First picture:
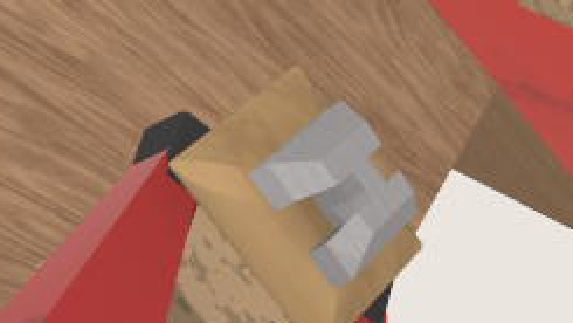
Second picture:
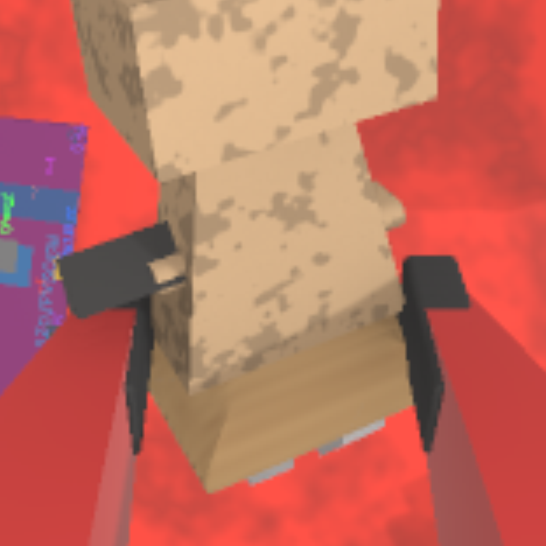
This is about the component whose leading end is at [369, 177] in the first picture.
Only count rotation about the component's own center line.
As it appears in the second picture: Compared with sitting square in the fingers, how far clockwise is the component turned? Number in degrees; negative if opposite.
-25.4
